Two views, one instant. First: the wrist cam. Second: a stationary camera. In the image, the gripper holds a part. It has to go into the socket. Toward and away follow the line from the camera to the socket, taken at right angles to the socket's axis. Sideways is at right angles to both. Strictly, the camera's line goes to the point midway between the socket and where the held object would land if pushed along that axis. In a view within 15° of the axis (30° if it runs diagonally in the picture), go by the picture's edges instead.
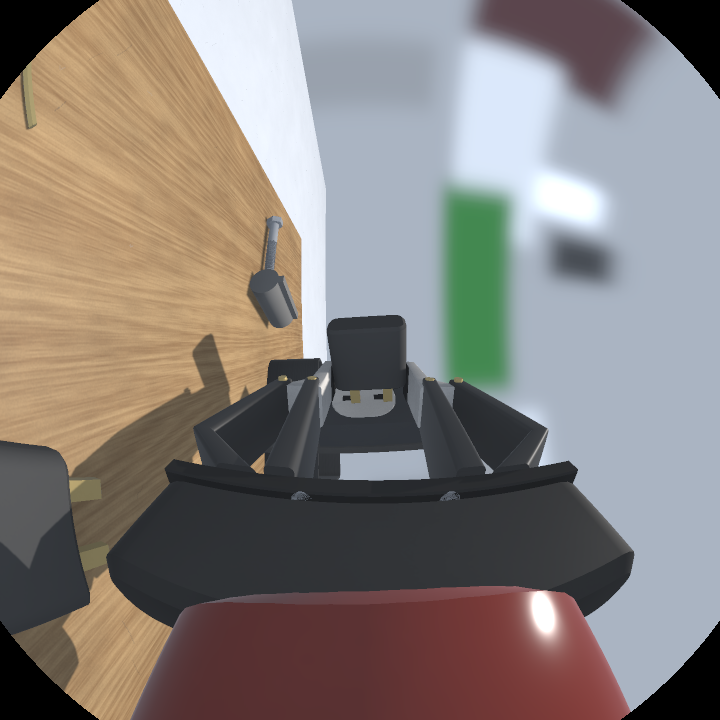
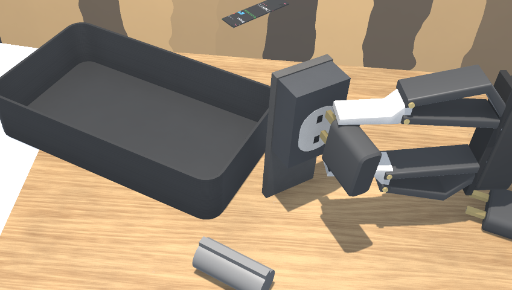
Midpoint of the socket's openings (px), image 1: (363, 397)
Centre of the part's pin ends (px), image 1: (371, 401)
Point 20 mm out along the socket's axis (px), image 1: (363, 376)
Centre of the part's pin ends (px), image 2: (324, 123)
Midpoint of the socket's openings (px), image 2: (318, 129)
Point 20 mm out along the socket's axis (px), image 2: (332, 144)
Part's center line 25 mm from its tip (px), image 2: (341, 144)
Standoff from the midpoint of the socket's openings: 1.0 mm
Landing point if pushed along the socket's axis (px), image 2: (323, 122)
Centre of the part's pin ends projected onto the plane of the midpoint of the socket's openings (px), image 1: (371, 402)

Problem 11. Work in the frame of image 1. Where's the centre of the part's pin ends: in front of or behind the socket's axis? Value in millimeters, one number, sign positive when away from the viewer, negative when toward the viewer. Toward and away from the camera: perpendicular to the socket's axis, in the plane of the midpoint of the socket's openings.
-4.6

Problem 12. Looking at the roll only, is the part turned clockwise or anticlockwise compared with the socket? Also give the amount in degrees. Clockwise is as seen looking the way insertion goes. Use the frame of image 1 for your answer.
3° clockwise

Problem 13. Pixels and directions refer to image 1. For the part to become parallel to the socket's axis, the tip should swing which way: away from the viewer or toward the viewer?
Away

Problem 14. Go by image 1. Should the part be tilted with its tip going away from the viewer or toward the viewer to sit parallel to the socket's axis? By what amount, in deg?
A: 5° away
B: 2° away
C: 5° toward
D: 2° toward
A

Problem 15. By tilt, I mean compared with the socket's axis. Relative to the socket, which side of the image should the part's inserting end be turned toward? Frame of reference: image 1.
Left

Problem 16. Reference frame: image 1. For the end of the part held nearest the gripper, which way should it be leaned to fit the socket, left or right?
right

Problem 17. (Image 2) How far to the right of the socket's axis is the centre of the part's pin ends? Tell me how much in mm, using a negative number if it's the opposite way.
7.2
